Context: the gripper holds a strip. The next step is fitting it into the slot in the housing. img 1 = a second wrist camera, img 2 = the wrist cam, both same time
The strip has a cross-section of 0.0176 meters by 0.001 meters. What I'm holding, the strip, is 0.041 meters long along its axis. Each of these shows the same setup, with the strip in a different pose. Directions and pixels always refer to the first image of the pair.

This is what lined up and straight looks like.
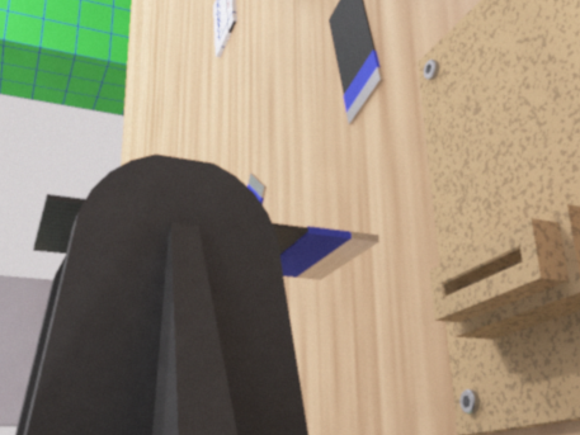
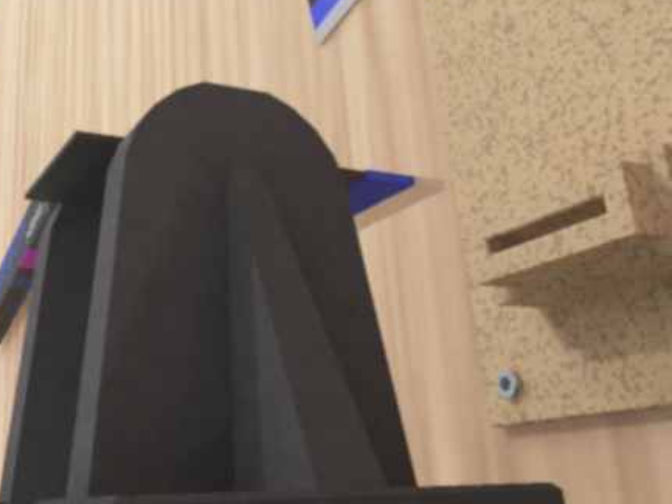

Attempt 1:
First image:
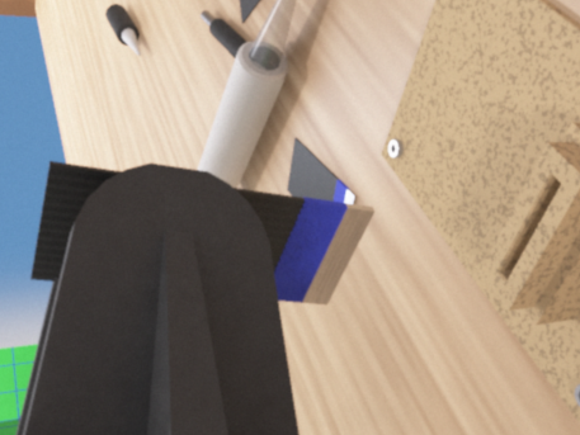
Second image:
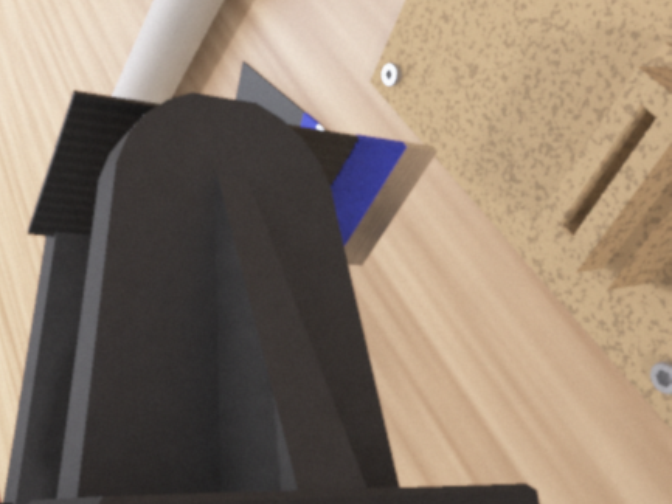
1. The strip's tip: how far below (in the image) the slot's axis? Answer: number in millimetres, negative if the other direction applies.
+1.8
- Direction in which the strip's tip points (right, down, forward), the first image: [0.91, 0.11, 0.39]

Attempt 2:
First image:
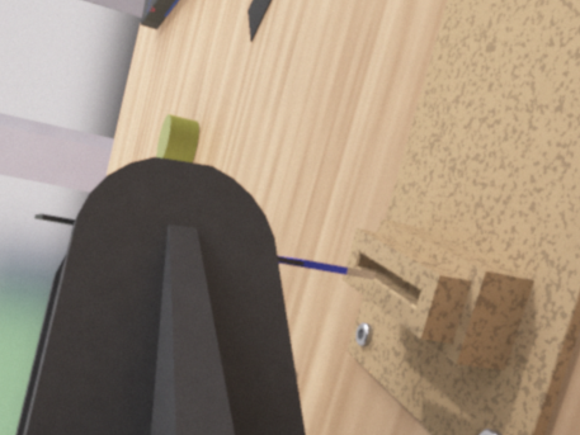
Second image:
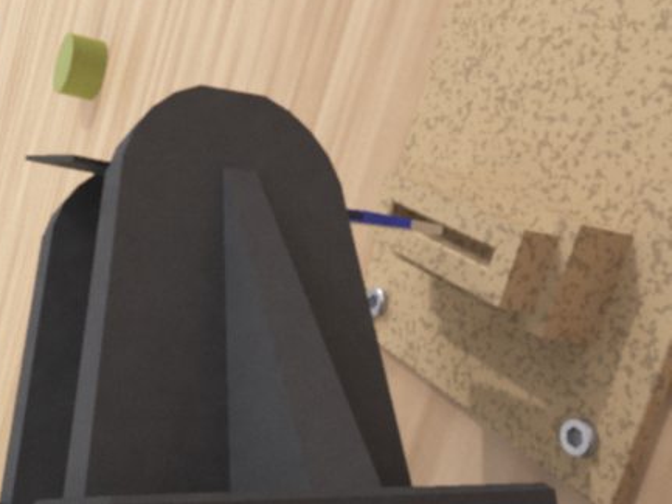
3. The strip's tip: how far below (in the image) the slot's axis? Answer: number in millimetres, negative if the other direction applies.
+0.1
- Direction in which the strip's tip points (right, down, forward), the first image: [0.90, 0.18, 0.39]

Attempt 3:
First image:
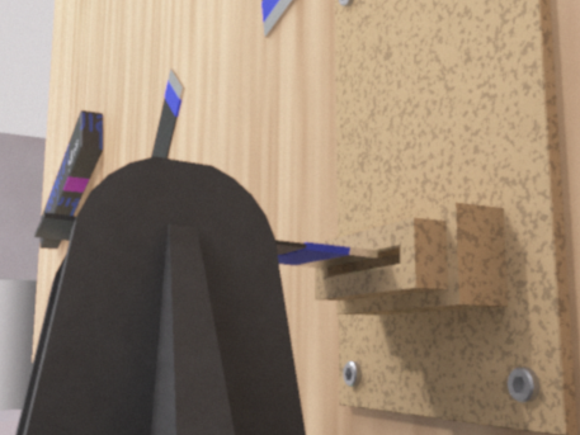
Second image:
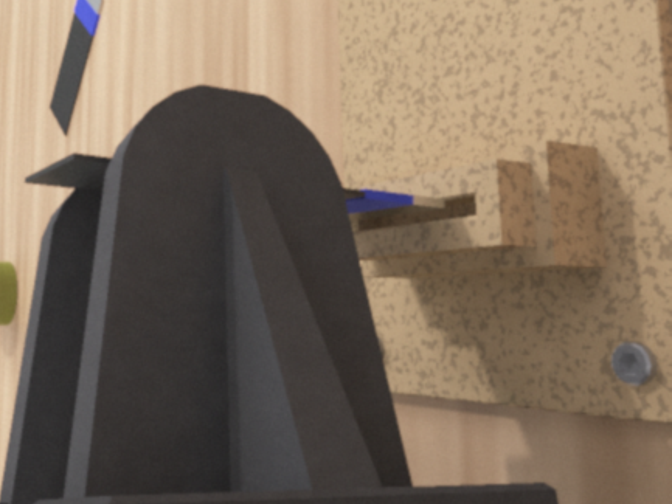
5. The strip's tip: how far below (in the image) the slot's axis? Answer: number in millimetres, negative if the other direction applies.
-0.3
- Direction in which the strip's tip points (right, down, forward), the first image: [0.91, 0.11, 0.39]
